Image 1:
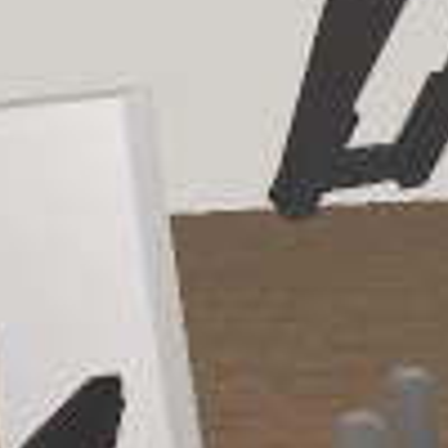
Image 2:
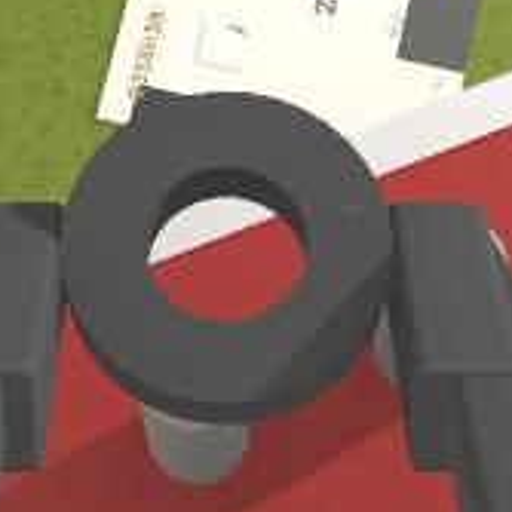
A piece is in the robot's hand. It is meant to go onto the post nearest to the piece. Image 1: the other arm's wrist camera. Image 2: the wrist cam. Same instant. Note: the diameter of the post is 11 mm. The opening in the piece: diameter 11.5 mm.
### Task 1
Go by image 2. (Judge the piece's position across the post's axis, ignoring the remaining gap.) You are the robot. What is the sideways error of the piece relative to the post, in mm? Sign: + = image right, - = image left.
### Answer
+3.6 mm

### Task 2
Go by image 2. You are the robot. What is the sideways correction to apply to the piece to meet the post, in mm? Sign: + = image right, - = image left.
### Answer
-3.6 mm

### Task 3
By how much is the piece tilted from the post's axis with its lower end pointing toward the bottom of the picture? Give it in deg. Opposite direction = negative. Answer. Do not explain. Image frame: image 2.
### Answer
+6.3

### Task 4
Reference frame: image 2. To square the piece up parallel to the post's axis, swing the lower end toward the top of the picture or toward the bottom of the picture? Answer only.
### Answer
up

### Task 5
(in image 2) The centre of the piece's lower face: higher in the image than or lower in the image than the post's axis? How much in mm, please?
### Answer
lower, 2.5 mm
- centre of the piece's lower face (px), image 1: [355, 181]
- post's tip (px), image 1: [357, 416]
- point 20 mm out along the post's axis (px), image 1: [347, 325]
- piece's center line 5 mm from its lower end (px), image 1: [351, 156]
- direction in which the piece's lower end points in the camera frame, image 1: [0.16, 0.96, 0.24]
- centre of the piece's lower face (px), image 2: [226, 271]
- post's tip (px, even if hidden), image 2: [191, 368]
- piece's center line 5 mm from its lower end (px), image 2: [226, 247]
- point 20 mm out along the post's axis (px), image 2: [186, 323]
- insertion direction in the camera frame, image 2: [0.01, 0.27, 0.96]
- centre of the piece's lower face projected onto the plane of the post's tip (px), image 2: [229, 394]
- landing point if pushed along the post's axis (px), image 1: [378, 413]

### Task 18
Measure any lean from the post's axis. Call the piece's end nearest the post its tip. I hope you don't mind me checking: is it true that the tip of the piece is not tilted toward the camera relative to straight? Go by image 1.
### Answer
No

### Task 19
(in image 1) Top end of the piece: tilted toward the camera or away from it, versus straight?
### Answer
Away

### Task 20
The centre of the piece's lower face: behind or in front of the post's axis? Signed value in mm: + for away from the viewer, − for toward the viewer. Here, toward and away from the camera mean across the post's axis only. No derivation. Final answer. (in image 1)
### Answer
+0.4

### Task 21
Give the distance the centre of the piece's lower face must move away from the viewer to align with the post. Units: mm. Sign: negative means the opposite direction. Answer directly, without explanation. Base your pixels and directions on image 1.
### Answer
-0.4
